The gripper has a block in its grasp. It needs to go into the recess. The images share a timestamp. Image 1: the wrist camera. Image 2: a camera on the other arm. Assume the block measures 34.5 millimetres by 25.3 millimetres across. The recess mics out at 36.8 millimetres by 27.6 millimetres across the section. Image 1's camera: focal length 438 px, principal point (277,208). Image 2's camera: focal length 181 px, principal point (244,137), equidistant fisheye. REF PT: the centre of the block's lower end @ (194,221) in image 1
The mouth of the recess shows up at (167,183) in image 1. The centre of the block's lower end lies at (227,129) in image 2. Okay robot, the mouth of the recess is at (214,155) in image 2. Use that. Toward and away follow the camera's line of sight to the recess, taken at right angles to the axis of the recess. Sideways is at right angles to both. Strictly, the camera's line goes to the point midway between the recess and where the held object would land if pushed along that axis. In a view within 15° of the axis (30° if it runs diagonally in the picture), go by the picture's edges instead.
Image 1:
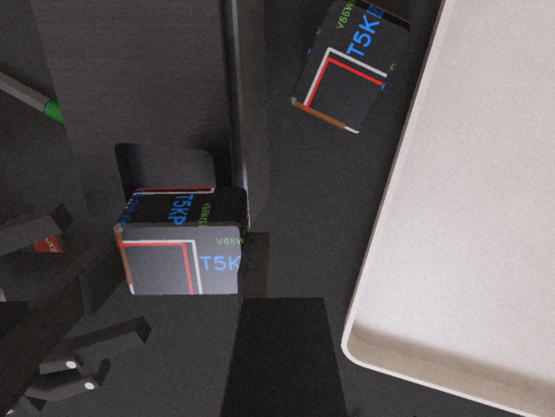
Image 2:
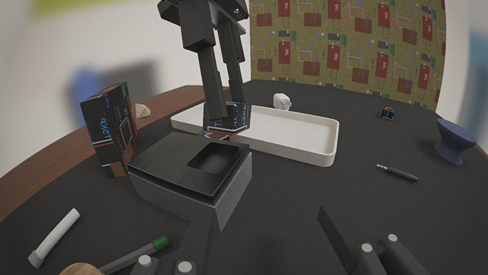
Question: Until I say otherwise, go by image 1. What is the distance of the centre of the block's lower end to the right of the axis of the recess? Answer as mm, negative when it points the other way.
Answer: 15
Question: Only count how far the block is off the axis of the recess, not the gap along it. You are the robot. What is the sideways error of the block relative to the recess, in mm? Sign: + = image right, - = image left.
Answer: +15 mm
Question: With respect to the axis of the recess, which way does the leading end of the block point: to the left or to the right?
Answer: Left
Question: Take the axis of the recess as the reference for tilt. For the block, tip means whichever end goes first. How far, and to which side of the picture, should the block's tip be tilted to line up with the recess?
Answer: 11.5° to the right
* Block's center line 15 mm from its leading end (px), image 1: (186,250)
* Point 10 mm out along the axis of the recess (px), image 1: (152,196)
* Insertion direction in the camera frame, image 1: [0.26, -0.50, 0.83]
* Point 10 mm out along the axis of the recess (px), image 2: (212,144)
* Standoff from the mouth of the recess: 15 mm
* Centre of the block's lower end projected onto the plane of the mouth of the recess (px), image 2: (228,146)
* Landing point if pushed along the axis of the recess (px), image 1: (212,199)
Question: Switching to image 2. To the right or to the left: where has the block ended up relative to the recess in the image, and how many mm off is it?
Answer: To the right, 12 mm
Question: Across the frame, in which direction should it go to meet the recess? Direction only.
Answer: left
